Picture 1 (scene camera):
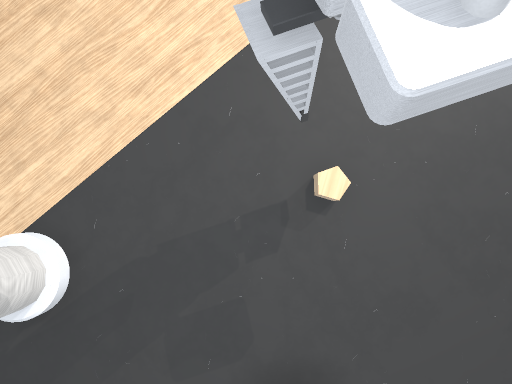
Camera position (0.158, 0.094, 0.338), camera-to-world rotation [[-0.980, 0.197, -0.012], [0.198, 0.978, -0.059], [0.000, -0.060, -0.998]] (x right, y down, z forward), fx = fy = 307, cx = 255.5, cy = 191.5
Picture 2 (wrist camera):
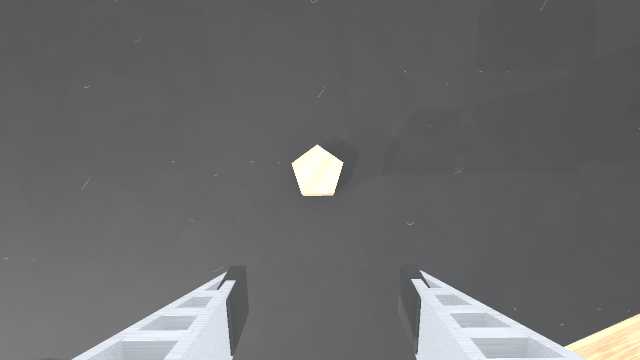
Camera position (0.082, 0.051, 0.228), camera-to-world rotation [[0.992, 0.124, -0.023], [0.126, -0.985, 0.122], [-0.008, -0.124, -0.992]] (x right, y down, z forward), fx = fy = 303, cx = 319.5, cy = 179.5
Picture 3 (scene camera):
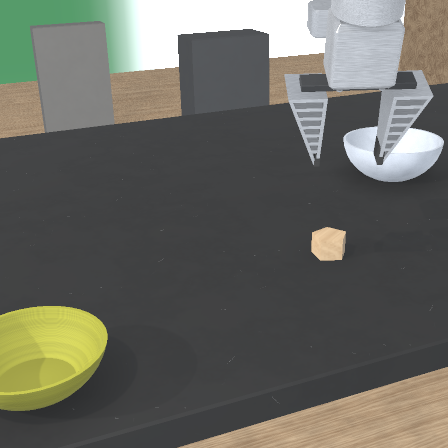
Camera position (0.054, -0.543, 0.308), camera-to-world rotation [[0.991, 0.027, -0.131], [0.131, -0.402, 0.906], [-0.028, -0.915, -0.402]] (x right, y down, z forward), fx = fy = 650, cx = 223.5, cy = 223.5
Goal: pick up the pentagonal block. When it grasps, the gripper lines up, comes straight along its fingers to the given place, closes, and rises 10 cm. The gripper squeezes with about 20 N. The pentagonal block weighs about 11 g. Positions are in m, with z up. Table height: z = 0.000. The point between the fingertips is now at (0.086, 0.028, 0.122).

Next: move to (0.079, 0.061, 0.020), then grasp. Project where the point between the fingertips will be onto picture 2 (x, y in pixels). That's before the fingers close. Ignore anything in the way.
(319, 202)

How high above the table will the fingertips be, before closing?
0.020 m

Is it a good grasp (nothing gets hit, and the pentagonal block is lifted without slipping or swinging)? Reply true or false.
false

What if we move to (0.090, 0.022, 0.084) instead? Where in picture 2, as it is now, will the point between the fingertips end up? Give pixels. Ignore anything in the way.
(330, 282)

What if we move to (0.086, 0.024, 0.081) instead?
(322, 275)

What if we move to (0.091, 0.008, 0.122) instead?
(331, 352)
